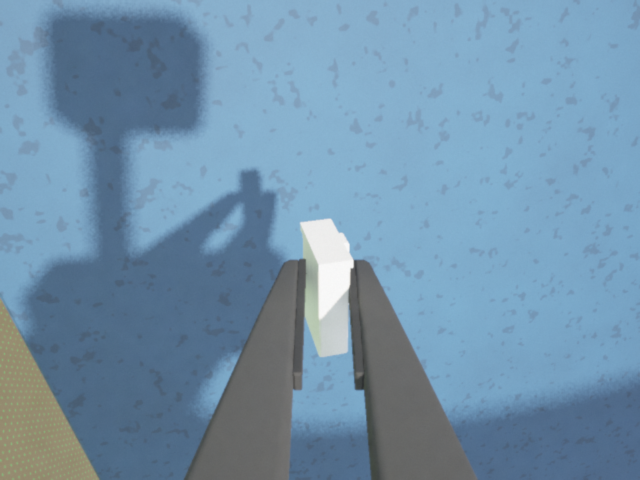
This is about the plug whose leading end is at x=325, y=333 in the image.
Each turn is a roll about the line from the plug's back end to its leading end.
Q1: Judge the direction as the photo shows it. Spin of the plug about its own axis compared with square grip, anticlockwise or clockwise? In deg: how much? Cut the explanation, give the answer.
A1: 14 degrees anticlockwise
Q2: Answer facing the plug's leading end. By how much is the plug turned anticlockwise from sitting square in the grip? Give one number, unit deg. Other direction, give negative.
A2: -14
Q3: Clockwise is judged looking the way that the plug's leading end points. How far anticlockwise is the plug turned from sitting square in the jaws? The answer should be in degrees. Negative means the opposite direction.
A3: 14
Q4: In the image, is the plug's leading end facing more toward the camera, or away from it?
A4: away
